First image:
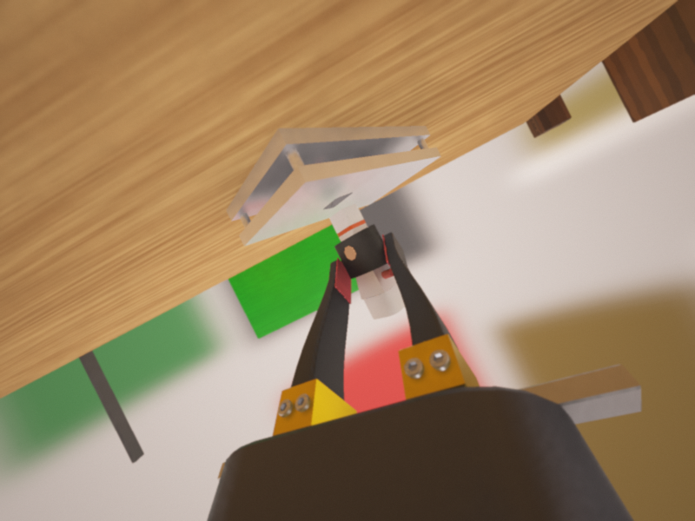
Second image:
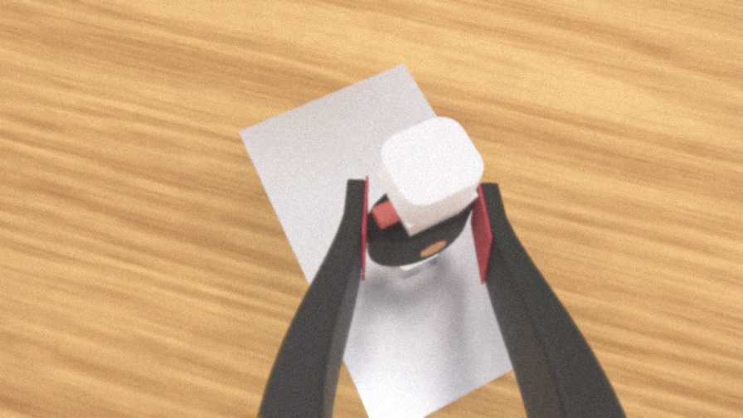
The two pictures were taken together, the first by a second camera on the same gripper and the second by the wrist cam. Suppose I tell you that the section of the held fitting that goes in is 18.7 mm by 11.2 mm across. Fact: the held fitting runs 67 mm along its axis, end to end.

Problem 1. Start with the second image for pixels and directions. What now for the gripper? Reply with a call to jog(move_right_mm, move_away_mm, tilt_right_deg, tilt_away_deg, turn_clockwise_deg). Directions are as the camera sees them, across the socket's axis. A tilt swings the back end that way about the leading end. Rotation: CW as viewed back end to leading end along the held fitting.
jog(-0.1, 0.3, 0, 0, 0)
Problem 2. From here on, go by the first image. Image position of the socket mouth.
[336, 202]
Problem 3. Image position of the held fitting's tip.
[341, 211]
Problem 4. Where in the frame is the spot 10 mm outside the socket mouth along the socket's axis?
[343, 216]
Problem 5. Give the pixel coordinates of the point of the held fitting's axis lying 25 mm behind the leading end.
[359, 248]
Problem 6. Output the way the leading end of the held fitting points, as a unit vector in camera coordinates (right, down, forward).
[-0.45, -0.89, 0.00]
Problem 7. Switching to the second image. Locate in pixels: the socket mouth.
[412, 255]
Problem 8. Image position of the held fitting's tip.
[414, 249]
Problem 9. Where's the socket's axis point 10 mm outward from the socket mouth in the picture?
[414, 245]
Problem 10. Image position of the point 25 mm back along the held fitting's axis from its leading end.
[419, 223]
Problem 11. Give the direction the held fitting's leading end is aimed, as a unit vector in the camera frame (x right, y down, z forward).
[0.01, 0.38, 0.92]
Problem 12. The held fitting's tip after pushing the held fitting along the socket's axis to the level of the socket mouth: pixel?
[413, 255]
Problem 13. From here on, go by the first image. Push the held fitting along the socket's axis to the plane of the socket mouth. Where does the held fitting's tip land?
[336, 202]
